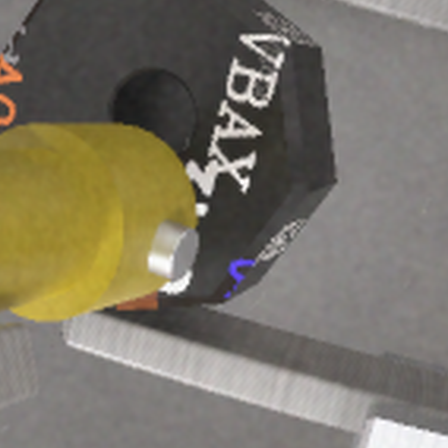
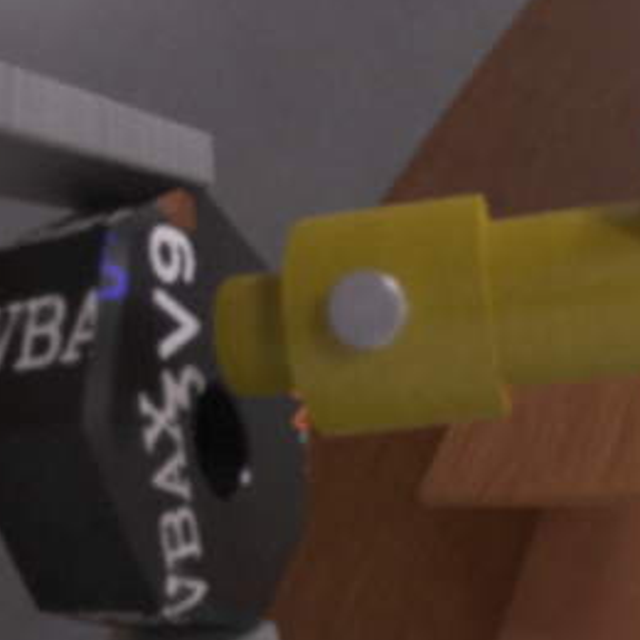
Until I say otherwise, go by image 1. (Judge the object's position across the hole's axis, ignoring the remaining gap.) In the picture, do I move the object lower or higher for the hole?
Move it higher in the picture.

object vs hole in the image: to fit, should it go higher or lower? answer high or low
high

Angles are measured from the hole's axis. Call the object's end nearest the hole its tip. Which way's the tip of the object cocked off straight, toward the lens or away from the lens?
Toward

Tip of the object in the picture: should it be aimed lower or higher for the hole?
higher
